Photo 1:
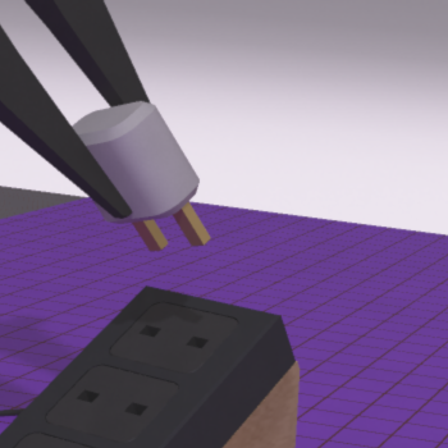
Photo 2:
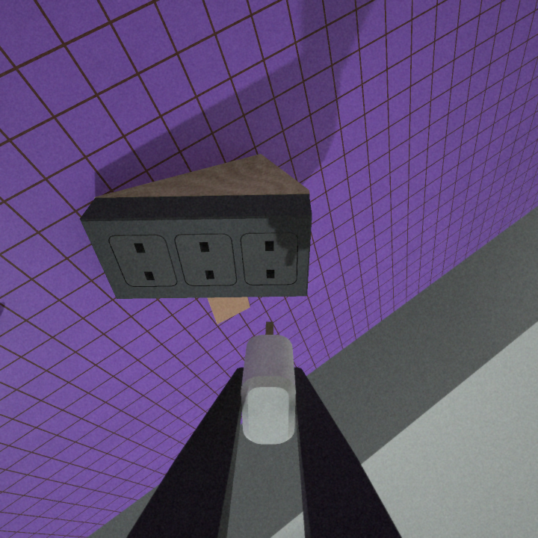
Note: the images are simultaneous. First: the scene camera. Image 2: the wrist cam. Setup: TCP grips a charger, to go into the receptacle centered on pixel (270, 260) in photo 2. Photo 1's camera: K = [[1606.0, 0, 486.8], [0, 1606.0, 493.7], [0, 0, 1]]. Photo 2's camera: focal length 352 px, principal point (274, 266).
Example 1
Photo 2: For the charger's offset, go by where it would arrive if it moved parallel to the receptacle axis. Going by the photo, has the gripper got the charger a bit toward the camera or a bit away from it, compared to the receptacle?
A bit away from the camera, 20.3 mm.

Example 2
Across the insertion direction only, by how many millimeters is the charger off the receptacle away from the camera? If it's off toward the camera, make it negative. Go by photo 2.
+20.3 mm

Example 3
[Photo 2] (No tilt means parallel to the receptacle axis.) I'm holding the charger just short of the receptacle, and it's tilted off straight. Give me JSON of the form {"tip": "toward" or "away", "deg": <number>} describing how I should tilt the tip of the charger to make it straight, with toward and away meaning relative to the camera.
{"tip": "toward", "deg": 17}
